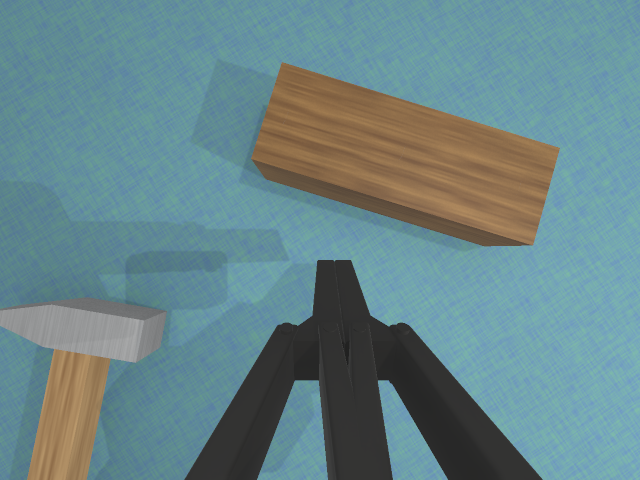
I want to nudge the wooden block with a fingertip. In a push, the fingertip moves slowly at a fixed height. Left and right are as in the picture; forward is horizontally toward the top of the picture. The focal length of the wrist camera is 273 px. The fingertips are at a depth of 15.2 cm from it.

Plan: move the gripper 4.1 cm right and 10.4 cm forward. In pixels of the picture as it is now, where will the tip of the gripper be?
(404, 91)

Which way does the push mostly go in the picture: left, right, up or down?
up

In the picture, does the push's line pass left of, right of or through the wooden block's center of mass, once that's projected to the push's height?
Left of it

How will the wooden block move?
It slides, and turns clockwise by about 40° (seen from above).
